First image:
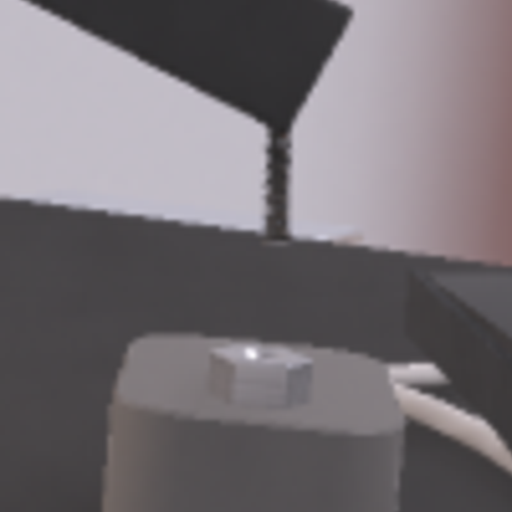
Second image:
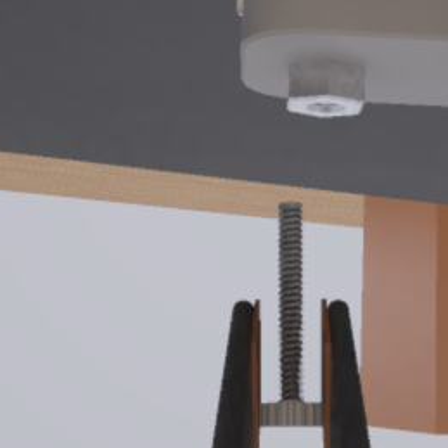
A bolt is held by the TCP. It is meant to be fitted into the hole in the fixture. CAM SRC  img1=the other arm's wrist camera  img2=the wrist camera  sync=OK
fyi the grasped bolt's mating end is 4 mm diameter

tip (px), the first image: (276, 245)
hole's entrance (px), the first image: (261, 354)
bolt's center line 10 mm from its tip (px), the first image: (278, 168)
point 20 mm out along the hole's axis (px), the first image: (276, 206)
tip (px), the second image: (290, 204)
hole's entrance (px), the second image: (325, 107)
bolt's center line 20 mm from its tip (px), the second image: (290, 337)
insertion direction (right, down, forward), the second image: [0.04, -0.97, 0.25]
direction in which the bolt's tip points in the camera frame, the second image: [-0.01, -0.95, 0.31]
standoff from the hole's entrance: 15.4 mm
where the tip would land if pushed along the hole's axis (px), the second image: (294, 106)
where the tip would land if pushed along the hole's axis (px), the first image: (264, 361)
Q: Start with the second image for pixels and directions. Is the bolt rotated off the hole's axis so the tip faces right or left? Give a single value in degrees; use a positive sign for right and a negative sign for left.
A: -3
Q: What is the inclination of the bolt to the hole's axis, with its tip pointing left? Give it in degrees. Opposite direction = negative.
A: 3
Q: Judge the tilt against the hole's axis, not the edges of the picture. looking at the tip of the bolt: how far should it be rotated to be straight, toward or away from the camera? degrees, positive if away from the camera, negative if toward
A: -4°
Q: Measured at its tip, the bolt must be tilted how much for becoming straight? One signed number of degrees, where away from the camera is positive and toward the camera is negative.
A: -4°
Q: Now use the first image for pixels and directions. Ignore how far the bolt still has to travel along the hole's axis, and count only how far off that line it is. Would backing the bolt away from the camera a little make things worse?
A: No
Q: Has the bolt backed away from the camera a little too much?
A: No
